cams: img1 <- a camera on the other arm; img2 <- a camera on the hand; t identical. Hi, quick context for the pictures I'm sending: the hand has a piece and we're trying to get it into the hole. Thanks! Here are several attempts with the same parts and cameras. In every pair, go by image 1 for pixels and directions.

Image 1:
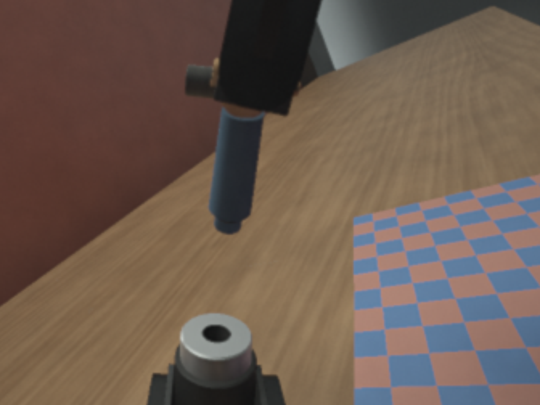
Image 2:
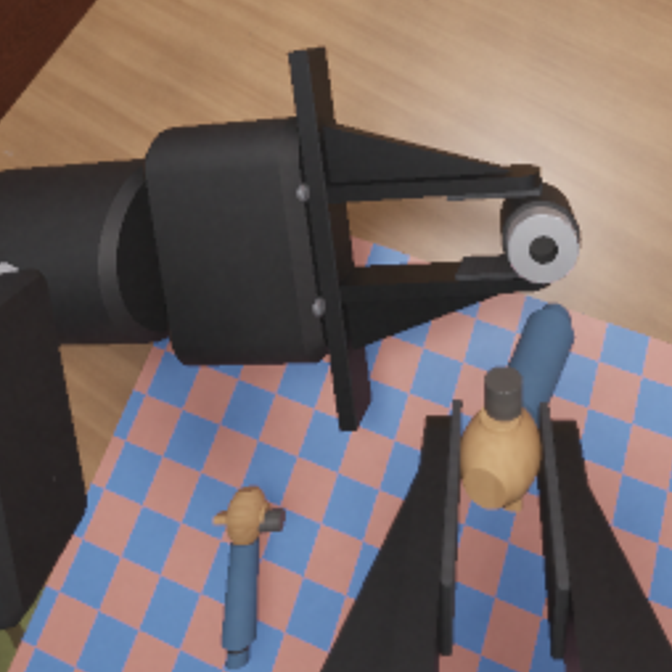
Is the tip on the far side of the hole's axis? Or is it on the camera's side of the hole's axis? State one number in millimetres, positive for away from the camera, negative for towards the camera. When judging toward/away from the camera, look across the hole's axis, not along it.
-0.2

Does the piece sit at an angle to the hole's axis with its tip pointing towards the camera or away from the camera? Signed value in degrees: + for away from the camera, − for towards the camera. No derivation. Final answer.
20

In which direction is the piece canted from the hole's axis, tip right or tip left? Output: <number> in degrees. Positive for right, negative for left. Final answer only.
-4

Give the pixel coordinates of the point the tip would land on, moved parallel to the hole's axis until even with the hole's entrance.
[223, 334]

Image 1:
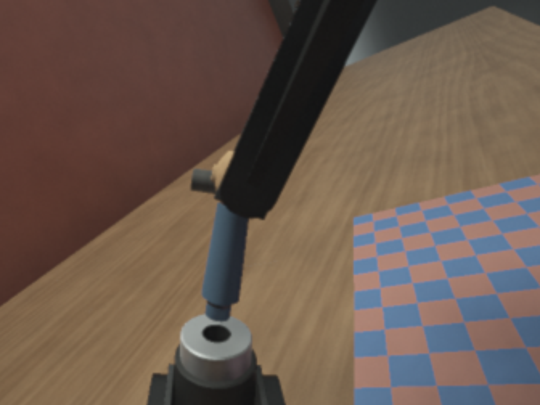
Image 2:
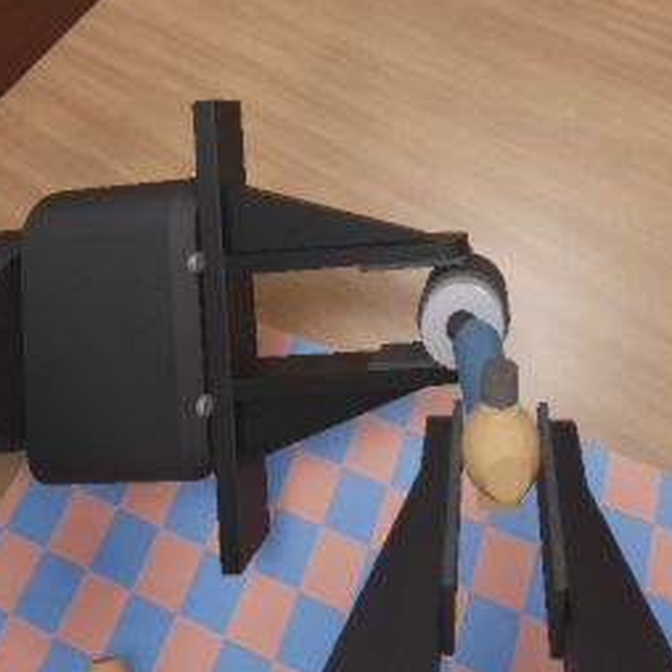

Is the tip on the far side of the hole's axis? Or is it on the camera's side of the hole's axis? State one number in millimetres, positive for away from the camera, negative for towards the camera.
2.6

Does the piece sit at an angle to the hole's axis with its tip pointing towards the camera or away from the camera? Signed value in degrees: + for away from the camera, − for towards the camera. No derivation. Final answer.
-7

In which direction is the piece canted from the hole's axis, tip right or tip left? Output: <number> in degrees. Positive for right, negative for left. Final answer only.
-6

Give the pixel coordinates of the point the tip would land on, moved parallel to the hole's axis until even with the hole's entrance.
[217, 327]

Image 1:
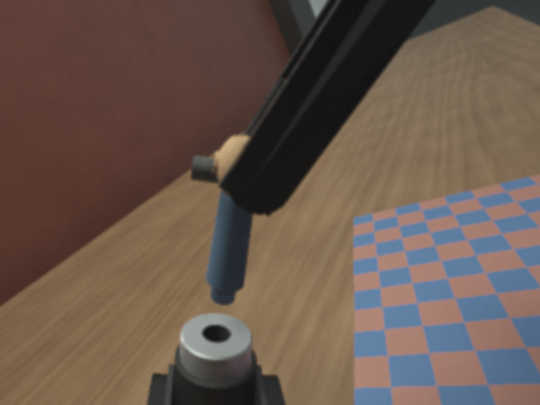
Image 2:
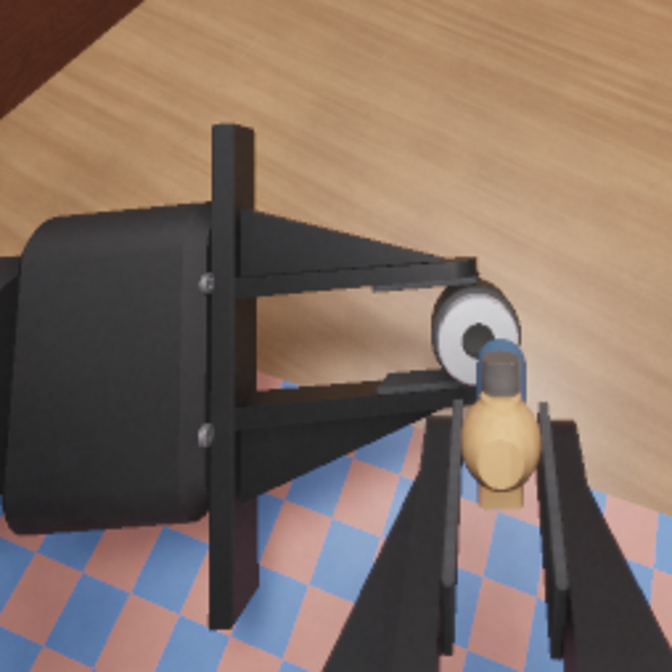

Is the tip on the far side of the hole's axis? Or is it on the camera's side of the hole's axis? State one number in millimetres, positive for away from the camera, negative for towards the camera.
4.4

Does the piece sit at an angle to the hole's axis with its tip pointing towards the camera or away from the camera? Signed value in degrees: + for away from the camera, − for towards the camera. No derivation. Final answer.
7

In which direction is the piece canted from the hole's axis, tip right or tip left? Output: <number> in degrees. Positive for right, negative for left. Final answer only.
-5

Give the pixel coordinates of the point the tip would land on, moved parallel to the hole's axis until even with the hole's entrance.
[221, 323]

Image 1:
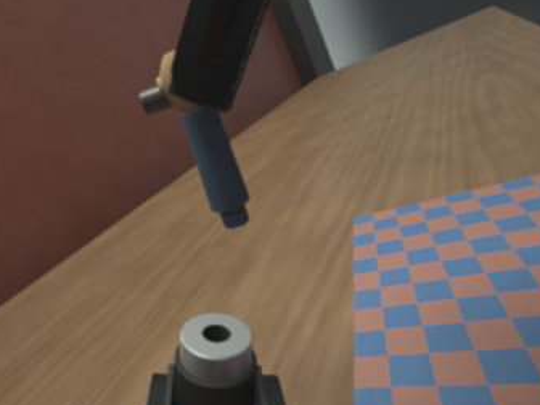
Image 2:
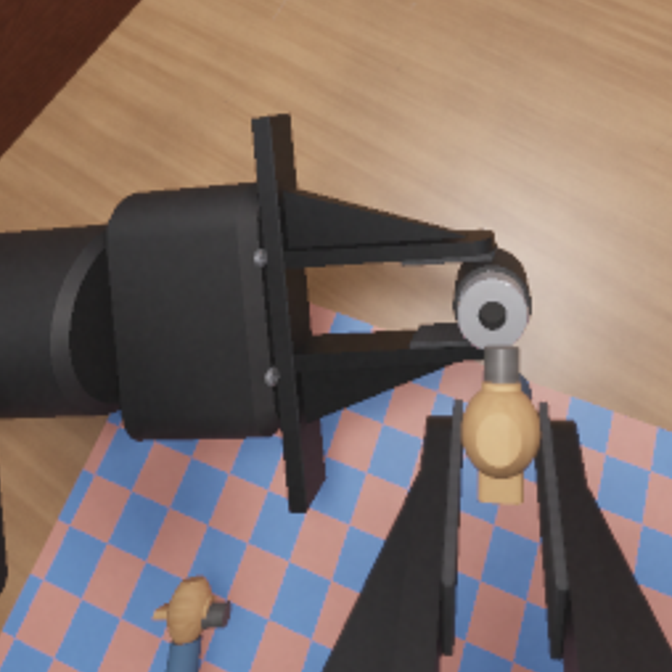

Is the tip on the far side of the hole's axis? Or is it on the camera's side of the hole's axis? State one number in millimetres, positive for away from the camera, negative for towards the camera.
2.8

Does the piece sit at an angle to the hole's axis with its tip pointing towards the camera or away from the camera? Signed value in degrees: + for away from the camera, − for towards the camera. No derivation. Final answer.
4

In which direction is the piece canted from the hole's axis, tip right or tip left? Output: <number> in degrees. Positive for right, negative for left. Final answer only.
20

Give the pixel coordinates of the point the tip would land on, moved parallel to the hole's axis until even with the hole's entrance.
[232, 327]

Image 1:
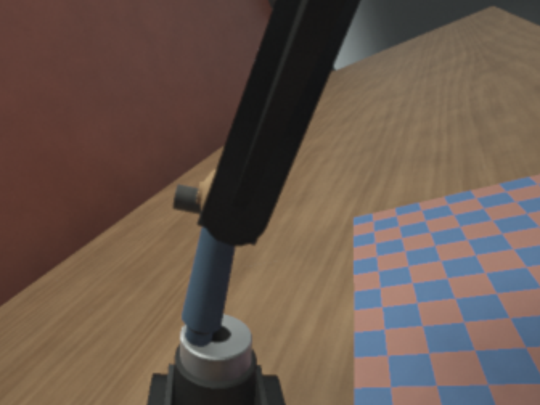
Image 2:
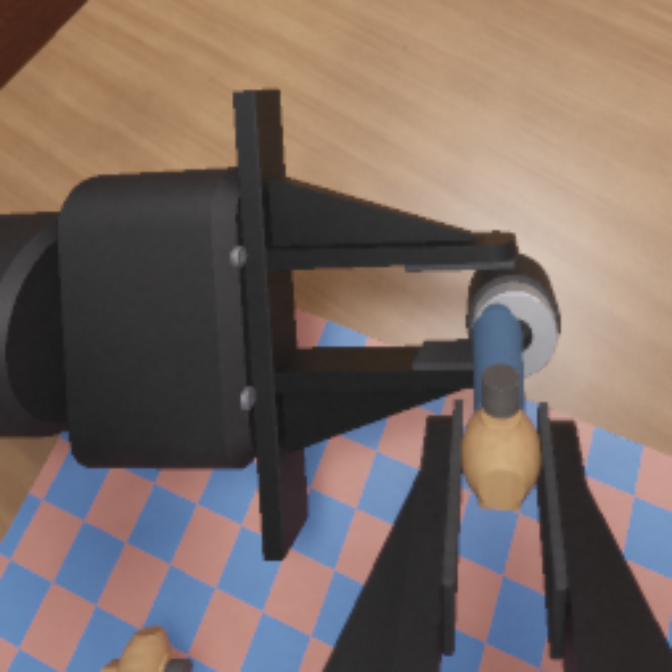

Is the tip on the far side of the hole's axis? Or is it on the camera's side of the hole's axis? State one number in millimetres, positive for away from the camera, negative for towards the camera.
-3.7

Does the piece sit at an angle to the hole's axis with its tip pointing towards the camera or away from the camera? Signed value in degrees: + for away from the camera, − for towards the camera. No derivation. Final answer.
1

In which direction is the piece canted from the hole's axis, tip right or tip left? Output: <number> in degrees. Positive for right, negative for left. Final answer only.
-9

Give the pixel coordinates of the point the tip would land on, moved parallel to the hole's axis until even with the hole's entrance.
[197, 341]
